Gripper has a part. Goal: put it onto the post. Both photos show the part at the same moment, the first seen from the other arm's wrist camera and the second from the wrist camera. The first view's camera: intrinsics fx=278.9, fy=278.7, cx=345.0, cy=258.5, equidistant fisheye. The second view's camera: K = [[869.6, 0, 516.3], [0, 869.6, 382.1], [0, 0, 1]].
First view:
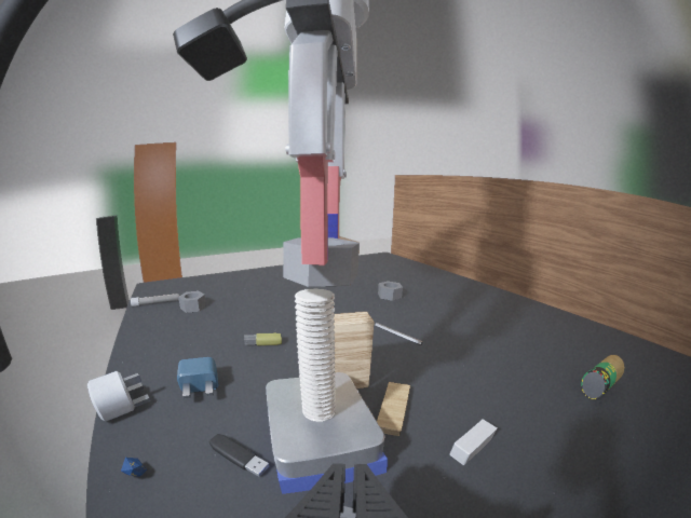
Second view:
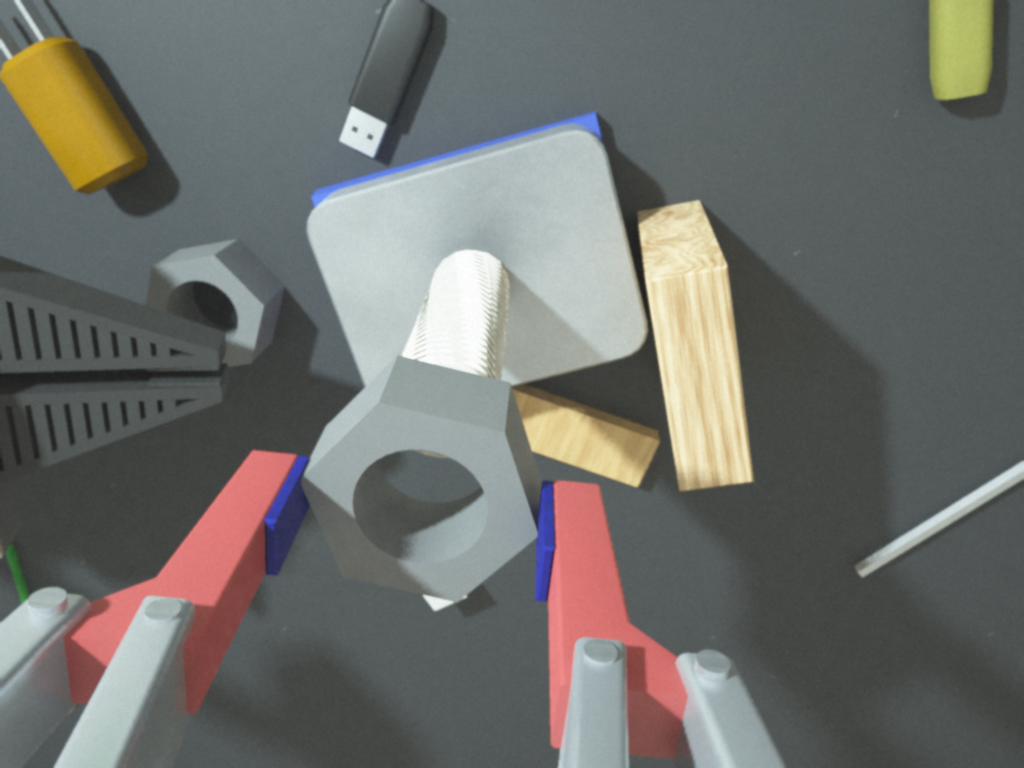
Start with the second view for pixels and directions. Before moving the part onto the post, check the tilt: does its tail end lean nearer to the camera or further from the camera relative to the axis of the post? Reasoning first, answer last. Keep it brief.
Leading end at (434, 451)
20 mm back along its center line: (420, 507)
If it were straight, that would be at (422, 502)
The difference has a component of 4.5 px further from the camera
At about 4.74 px/mm, that's 4.5 / 4.74 = 0.9 mm
Its tail end leans asin(0.9 / 20) = 3° that way, so its leading end points nearer to the camera
So: further

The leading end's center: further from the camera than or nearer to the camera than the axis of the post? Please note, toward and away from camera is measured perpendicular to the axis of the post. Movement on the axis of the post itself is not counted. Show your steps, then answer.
The second view: leading end at (434, 451), post at (441, 410)
The first view: leading end at (321, 277), post at (314, 294)
Let g be the gap along the axis, d the offset away from the second view's camera, and s the offset to the right in the second view
s ≈ 0.5 mm
In the second view it looks 8.3 mm out along the axis: 0.43 g + 0.9 d = 8.3
In the first view it looks 9.8 mm out along the axis: 0.96 g - 0.1 d + 0.28 s = 9.8
Solving: g = 10.5 mm, d = 4.2 mm
So: further
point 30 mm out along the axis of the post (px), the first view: (314, 243)
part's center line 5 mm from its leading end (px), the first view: (321, 268)
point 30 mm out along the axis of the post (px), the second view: (424, 481)
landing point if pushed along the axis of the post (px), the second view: (439, 428)
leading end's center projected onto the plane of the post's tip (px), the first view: (321, 294)
